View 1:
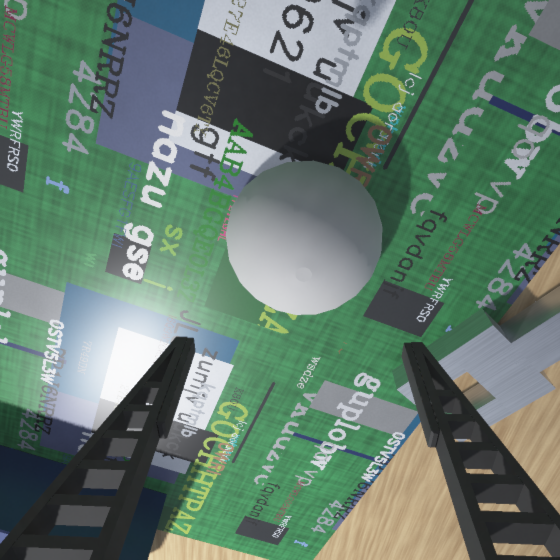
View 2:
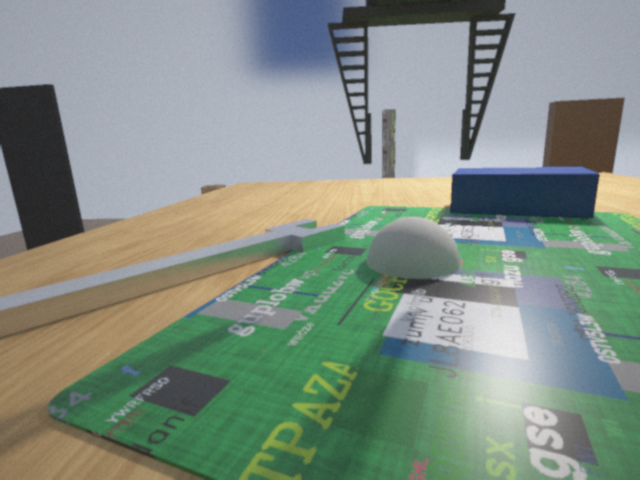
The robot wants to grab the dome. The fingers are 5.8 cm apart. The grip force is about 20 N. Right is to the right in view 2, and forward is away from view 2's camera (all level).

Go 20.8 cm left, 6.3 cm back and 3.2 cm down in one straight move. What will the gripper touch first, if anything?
Nothing
